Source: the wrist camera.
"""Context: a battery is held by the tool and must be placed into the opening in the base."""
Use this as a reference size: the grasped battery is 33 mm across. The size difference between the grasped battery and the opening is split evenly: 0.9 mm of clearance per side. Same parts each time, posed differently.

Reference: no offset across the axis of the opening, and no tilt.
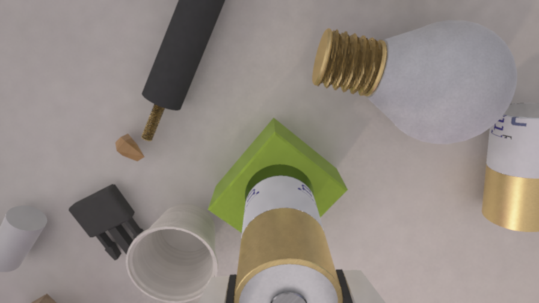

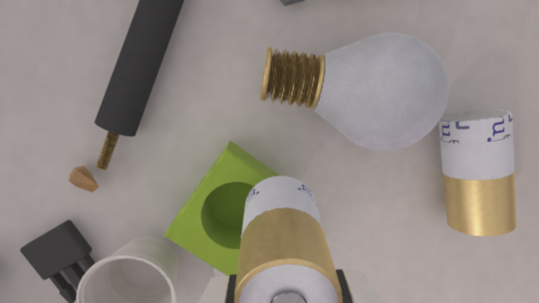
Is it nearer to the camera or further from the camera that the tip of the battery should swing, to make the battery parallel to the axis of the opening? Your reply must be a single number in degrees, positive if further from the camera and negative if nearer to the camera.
8.7
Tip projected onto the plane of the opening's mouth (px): (279, 202)
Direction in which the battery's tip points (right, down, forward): [-0.01, -0.33, 0.94]

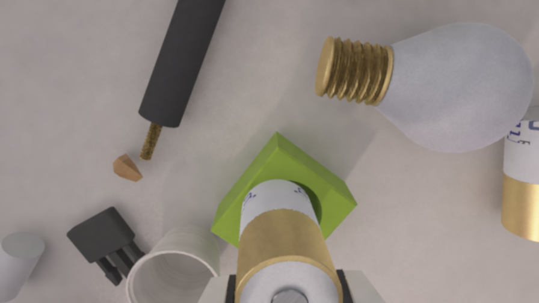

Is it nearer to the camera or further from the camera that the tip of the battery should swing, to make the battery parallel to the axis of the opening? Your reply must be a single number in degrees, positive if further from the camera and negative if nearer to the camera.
-0.2
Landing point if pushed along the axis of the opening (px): (276, 211)
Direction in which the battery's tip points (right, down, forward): [-0.04, -0.29, 0.96]

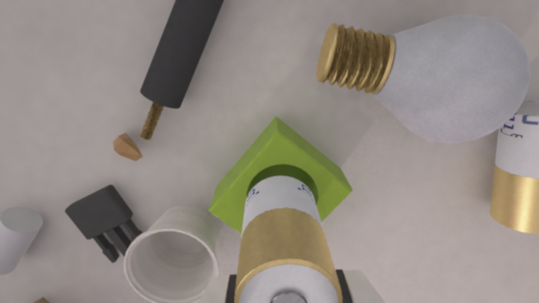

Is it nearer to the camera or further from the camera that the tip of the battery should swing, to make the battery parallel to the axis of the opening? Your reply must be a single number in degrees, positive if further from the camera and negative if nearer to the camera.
0.0
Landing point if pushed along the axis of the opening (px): (279, 201)
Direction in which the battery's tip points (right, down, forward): [-0.01, -0.33, 0.94]

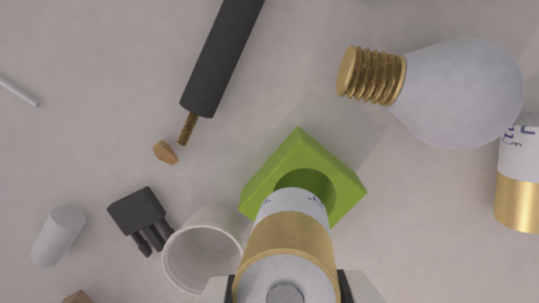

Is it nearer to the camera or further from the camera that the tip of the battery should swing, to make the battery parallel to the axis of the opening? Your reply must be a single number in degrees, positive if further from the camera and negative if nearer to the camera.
-7.0
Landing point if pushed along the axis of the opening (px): (290, 197)
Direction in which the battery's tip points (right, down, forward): [0.10, -0.20, 0.98]
